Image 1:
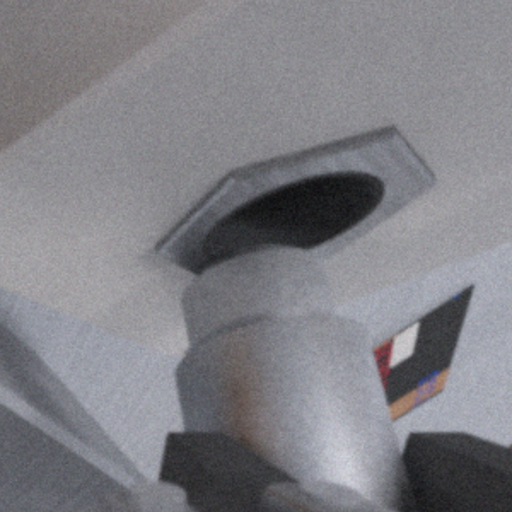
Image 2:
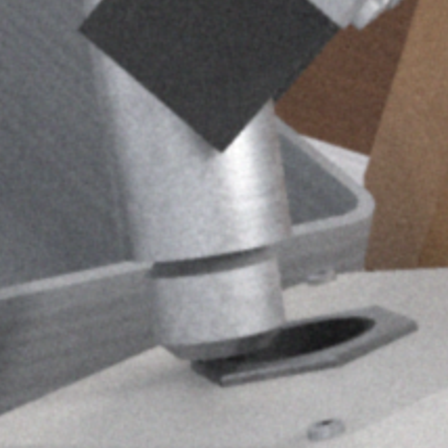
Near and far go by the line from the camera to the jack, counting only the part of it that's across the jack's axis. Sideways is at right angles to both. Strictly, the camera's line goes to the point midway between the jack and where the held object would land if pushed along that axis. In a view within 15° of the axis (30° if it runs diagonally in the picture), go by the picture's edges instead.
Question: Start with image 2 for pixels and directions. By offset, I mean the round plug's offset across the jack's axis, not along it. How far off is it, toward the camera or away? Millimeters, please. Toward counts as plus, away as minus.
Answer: -1 mm

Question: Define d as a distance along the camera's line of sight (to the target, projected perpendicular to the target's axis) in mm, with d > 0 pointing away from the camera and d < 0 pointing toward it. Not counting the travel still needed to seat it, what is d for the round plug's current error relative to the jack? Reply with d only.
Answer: 1

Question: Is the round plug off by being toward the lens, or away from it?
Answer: Away from the lens, 1 mm.

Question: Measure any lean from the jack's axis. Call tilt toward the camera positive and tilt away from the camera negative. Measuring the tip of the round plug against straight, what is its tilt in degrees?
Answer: +3°

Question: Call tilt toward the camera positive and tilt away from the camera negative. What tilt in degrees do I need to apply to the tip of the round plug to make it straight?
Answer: -3°

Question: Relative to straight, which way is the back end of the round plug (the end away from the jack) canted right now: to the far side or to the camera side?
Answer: Far side

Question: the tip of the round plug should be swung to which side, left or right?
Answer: right

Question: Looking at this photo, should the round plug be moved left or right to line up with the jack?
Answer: It should be moved right.
